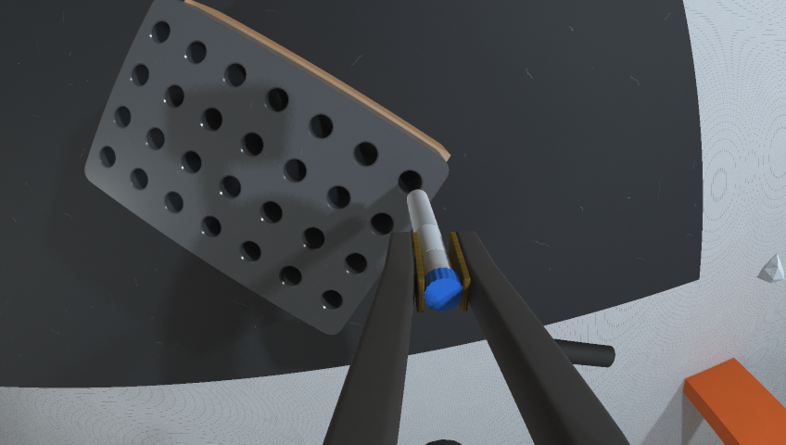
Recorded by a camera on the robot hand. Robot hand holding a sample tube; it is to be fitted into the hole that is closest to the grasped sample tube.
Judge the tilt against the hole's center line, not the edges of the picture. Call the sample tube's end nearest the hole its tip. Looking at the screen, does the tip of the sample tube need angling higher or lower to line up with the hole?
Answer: Lower
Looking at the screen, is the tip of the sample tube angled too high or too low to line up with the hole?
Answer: Too high
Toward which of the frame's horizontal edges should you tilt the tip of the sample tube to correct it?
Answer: Toward the bottom edge
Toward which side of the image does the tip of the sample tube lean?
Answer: Left
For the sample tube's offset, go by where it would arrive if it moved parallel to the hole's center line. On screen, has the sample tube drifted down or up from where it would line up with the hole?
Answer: Down
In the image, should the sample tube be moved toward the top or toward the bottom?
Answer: Top
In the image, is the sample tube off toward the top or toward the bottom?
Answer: Bottom
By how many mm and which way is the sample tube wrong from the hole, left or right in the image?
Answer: 2.5 mm right
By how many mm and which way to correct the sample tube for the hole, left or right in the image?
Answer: 2.5 mm left
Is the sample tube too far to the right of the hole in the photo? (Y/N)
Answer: Y
